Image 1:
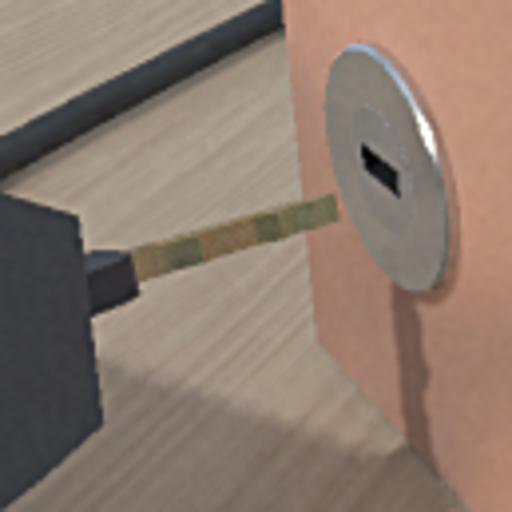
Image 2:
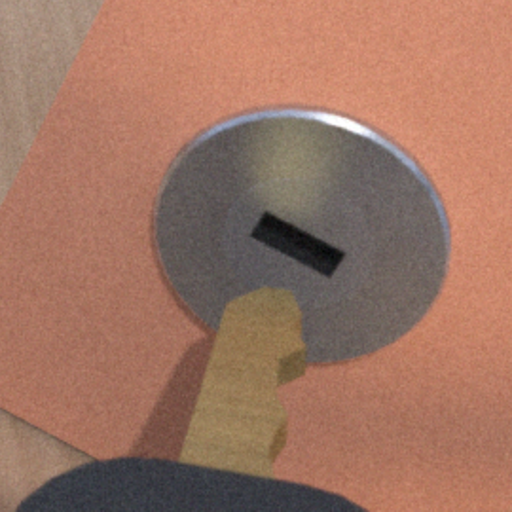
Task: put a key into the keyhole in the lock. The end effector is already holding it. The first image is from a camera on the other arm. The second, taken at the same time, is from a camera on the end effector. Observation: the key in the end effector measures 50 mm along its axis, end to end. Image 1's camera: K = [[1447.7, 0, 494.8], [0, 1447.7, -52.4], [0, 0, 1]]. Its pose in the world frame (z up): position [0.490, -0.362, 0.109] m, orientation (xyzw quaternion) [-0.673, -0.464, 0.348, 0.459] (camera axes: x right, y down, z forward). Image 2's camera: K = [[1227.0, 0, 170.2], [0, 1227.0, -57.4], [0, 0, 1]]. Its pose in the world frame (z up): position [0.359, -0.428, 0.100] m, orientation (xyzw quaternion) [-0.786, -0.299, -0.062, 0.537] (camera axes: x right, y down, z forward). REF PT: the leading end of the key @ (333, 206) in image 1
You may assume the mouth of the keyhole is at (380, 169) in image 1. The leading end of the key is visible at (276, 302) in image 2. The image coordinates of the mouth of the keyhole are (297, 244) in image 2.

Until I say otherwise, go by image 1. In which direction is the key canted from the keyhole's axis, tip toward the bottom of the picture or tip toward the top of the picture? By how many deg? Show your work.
Tip at (333, 206)
20 mm back along its center line: (144, 263)
If it were straight, that would be at (147, 269)
The difference has a component of 7.0 px toward the top of the picture
At about 10.48 px/mm, that's 7.0 / 10.48 = 0.7 mm
Its rear end leans asin(0.7 / 20) = 2° that way, so its tip points toward the bottom of the picture
Answer: Down, 2°
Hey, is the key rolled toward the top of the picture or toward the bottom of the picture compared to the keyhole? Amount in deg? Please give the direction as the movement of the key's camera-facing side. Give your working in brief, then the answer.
Across its tip, its midline runs from (330, 193) to (336, 219)
Matched to the keyhole, that would run from (332, 194) to (334, 218)
So it's rolled about 25° toward the top of the picture
Answer: Up, 25°
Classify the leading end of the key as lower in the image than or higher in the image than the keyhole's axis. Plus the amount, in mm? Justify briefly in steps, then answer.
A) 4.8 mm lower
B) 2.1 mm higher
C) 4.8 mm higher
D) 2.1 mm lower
Tip at (333, 206), keyhole at (380, 169)
Gap along the axis ≈ 5.6 mm
Pushed straight in, it lands at (381, 190)
Its miss has a component of 19.9 px toward the bottom of the picture
Scale that way ≈ 9.63 px/mm
Offset = 19.9 / 9.63 = 2.1 mm
Answer: D
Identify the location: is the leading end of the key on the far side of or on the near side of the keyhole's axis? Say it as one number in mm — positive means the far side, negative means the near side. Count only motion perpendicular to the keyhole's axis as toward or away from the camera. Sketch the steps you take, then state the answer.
Image 1: tip at (333, 206), keyhole at (380, 169)
Image 2: tip at (276, 302), keyhole at (297, 244)
Let g be the gap along the axis, d the offset away from image 1's camera, and s the offset downward in image 1
s ≈ 2.1 mm
In image 1 it looks 5.7 mm out along the axis: 0.92 g + 0.39 d = 5.7
In image 2 it looks -0.9 mm across the axis (right is positive): -0.98 d + 0.21 s = -0.9
Solving: g = 5.6 mm, d = 1.4 mm
Answer: 1.4
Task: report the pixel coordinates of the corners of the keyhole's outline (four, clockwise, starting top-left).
(361, 141), (398, 171), (400, 199), (363, 168)
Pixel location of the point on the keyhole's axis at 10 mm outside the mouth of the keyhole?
(293, 198)
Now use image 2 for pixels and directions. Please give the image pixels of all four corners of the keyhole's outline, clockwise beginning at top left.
(265, 209), (347, 253), (329, 278), (249, 235)
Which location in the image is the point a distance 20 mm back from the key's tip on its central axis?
(236, 469)
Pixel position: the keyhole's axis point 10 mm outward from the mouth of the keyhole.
(284, 315)
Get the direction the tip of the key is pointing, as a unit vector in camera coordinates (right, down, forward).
[0.23, -0.33, 0.92]
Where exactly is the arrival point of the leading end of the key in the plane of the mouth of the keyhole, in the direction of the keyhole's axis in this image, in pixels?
(284, 263)
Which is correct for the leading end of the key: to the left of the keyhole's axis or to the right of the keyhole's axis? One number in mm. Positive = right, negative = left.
-0.8
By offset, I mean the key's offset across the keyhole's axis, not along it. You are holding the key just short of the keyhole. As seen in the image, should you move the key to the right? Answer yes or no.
Yes
